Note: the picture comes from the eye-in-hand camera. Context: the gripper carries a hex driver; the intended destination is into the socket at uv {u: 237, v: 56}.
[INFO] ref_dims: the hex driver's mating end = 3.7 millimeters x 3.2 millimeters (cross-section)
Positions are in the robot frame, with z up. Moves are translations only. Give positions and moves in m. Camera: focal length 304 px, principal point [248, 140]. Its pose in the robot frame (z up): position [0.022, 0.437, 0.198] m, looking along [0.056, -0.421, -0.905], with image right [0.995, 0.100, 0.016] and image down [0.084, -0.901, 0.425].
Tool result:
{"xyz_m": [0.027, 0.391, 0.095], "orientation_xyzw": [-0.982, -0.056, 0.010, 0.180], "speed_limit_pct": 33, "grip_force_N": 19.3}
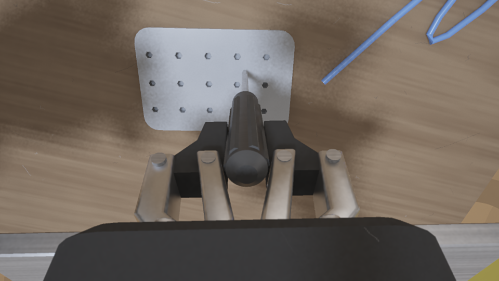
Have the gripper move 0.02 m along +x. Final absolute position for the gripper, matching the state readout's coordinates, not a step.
[0.047, 0.391, 0.095]
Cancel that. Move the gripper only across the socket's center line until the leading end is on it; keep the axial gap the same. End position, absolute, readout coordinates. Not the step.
[0.021, 0.400, 0.095]
